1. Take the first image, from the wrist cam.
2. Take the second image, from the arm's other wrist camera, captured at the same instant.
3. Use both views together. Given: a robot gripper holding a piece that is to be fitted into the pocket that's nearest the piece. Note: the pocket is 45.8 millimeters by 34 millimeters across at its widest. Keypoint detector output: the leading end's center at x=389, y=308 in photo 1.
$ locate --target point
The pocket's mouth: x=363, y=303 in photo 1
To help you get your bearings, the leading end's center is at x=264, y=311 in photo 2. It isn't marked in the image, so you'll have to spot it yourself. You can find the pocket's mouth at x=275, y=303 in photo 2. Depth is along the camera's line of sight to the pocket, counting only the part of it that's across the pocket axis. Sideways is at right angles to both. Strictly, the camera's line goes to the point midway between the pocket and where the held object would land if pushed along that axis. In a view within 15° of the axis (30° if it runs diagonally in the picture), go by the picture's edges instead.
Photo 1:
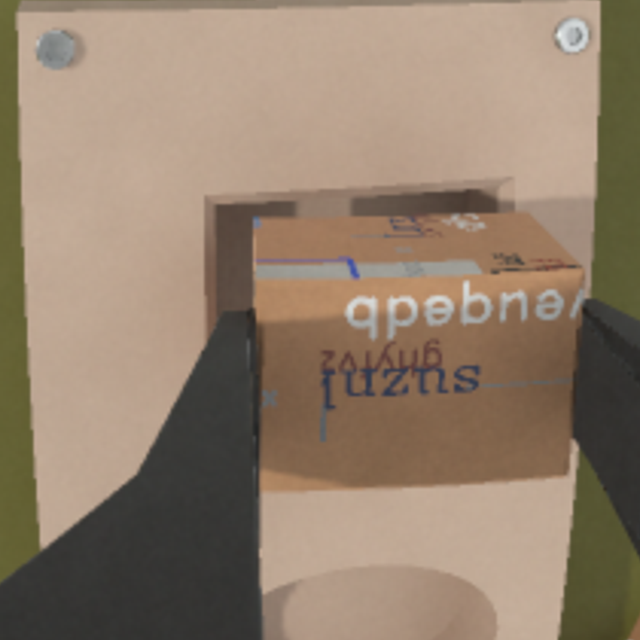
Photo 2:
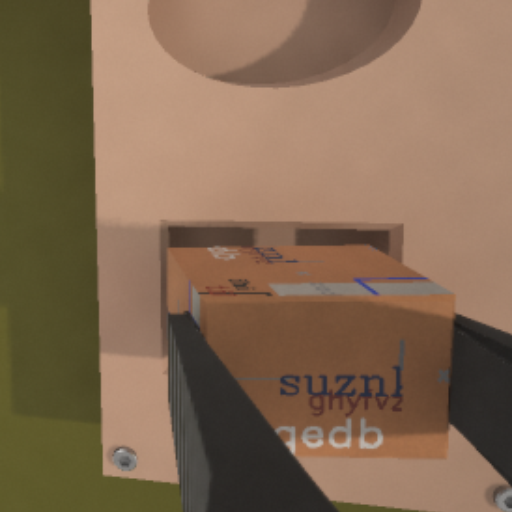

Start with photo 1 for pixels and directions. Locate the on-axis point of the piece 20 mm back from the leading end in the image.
x=407, y=354
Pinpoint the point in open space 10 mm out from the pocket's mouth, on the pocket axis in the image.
x=381, y=324
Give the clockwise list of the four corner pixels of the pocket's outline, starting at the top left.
x=217, y=207, x=503, y=189, x=495, y=386, x=219, y=413
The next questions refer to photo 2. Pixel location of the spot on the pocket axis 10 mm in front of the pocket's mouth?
x=283, y=320
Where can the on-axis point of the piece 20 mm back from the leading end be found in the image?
x=298, y=349
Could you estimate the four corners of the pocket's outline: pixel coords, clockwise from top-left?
x=168, y=228, x=392, y=232, x=388, y=382, x=170, y=367
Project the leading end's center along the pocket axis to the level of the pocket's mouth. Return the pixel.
x=261, y=304
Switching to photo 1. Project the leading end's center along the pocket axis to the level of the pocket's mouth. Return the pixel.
x=381, y=299
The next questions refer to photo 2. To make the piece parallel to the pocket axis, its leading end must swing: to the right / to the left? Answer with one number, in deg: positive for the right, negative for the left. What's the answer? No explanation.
8.5
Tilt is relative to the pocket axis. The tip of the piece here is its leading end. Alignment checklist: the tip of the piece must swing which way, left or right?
right
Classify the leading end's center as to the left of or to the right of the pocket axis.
Left
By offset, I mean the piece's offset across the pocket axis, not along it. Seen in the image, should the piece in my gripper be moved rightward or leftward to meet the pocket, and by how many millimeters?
Rightward, 2.8 mm
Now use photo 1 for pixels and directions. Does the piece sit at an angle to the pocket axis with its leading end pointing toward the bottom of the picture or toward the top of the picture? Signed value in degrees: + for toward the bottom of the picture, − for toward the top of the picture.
-0.1
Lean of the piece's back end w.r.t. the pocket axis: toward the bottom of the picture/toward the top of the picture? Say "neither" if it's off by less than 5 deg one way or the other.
neither
